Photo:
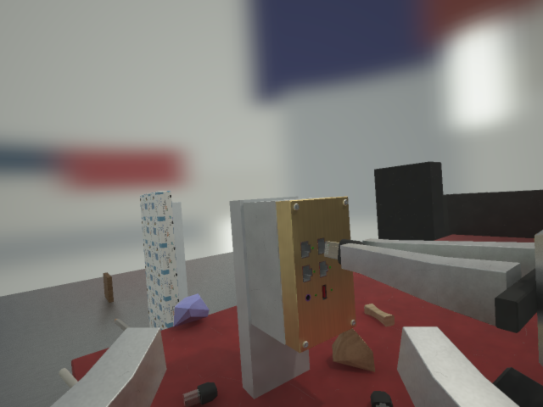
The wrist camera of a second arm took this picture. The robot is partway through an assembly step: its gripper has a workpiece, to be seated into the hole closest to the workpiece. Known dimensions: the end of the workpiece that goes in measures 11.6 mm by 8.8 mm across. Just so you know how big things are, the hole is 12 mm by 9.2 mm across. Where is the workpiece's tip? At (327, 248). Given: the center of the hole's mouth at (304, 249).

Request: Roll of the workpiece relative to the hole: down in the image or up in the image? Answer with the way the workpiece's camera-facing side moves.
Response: Up

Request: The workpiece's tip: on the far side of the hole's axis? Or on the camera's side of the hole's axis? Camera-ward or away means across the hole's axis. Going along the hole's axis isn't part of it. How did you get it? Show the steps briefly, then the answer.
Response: Tip at (327, 248), hole at (304, 249)
Gap along the axis ≈ 20.4 mm
Pushed straight in, it lands at (309, 246)
Its miss has a component of 3.9 px away from the camera
Scale that way ≈ 0.92 px/mm
Offset = 3.9 / 0.92 = 4.2 mm
So: Far side

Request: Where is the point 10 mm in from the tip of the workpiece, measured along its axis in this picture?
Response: (337, 250)

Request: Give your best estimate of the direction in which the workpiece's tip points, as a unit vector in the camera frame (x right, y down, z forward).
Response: [-0.62, -0.01, 0.79]

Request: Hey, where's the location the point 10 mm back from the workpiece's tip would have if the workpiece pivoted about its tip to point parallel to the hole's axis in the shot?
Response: (337, 250)
